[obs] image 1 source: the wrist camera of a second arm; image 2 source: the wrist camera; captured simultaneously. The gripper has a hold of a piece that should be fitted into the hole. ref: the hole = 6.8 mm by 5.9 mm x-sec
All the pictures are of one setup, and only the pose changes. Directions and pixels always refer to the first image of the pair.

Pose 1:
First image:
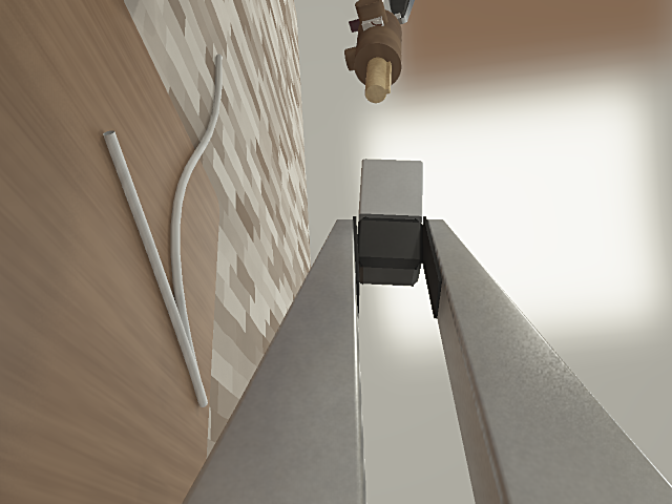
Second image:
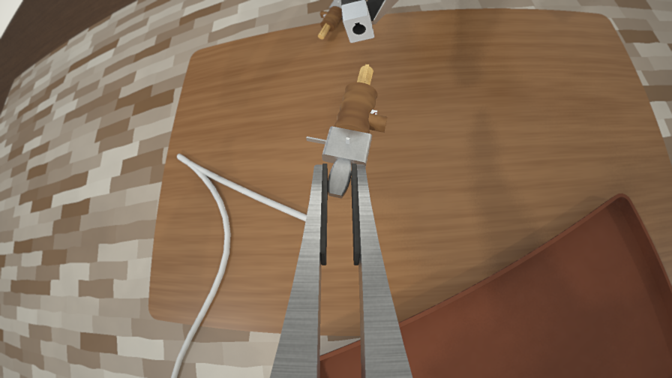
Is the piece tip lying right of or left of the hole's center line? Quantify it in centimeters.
Left, 0.47 cm
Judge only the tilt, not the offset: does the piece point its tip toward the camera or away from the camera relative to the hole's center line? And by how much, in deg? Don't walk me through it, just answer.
Toward, 16.1°
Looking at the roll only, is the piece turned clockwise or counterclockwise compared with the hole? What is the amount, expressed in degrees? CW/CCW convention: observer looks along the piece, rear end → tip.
Clockwise, 16.4°
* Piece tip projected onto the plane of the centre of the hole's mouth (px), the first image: (371, 173)
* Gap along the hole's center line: 2.43 cm

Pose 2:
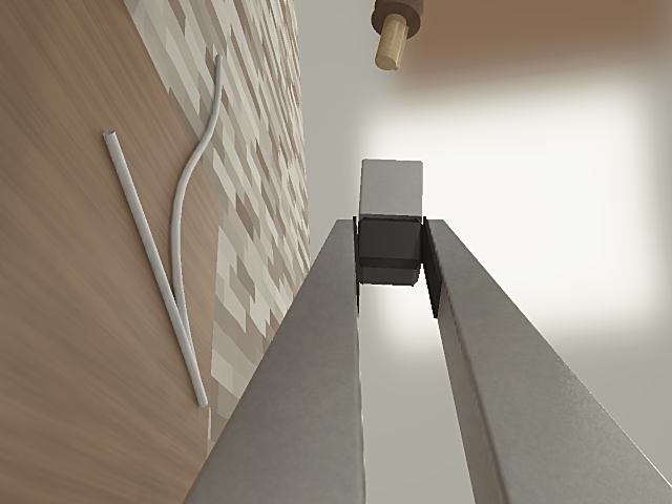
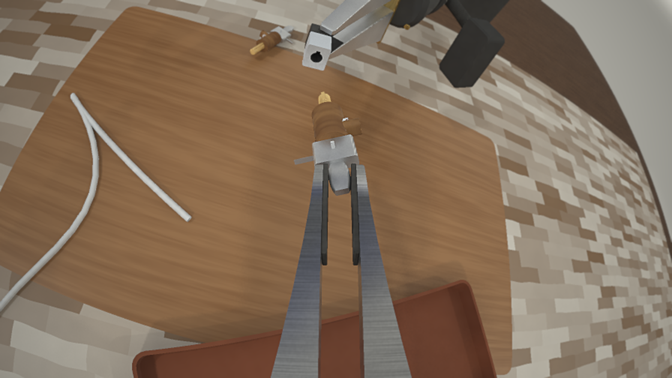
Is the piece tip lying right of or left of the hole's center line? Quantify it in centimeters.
Left, 0.25 cm
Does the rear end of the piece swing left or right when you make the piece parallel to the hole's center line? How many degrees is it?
Left, 9.2°
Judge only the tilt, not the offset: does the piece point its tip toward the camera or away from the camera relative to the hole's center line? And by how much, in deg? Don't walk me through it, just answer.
Away, 4.7°
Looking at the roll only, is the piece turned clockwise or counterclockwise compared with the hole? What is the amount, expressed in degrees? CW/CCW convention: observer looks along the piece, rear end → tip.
Counterclockwise, 27.9°
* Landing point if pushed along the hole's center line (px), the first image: (380, 160)
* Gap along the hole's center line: 2.92 cm

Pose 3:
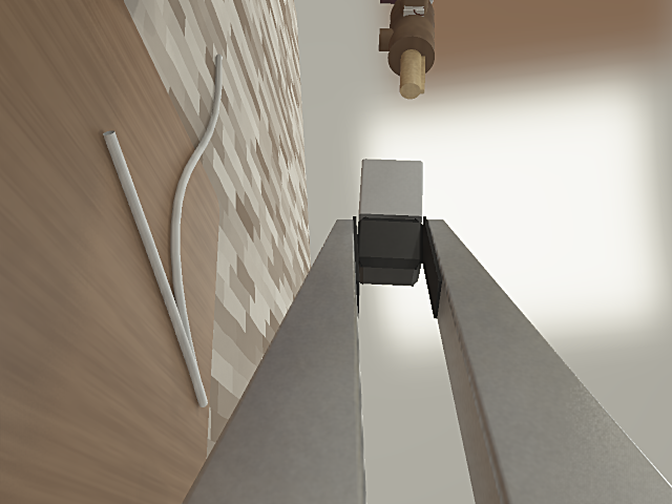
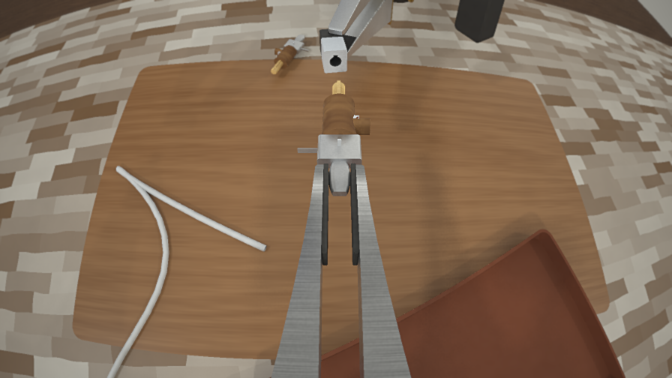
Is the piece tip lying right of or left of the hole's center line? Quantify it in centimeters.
Right, 0.41 cm
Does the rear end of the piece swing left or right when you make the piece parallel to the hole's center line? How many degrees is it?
Left, 0.3°
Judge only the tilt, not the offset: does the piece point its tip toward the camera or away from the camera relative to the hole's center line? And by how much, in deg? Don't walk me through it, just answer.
Toward, 7.6°
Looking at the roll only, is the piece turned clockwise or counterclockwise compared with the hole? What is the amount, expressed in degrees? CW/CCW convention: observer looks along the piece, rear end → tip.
0.0°
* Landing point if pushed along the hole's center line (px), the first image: (408, 180)
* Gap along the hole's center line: 2.76 cm

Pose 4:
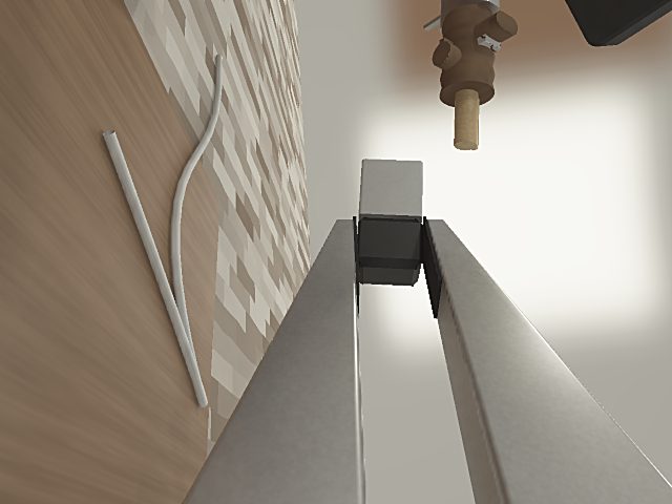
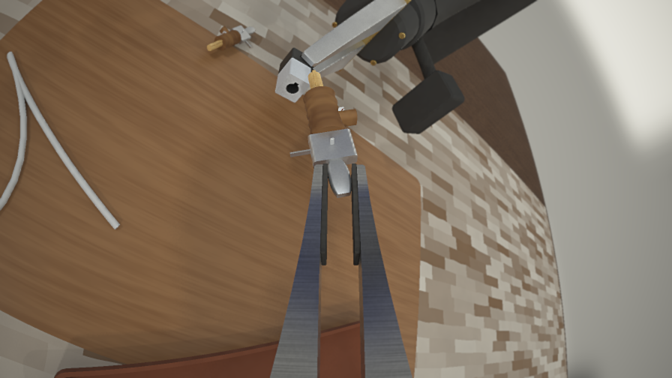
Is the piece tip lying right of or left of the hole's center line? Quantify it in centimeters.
Right, 1.74 cm
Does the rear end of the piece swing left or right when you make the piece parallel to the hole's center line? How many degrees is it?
Left, 1.9°
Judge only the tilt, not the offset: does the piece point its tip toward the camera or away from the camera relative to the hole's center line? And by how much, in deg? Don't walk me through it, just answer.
Away, 12.8°
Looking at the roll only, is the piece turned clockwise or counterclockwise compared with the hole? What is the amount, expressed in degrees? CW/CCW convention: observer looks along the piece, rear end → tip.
Counterclockwise, 38.0°
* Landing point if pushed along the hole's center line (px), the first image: (466, 175)
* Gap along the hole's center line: 0.86 cm
